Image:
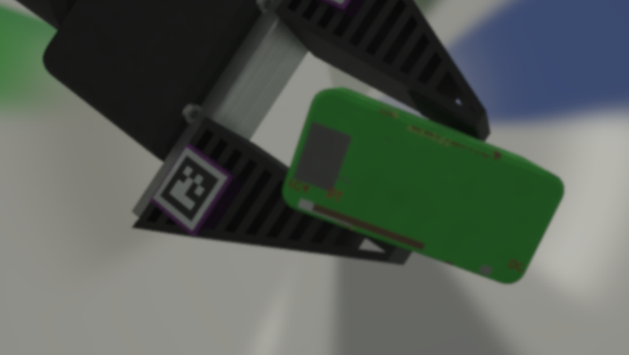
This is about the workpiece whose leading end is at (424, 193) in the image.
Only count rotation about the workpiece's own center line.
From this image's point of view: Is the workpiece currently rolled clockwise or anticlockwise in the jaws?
anticlockwise

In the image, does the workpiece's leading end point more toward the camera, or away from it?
toward

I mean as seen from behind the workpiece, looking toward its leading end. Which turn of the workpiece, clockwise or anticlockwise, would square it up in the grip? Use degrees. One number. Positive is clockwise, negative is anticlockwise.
-13
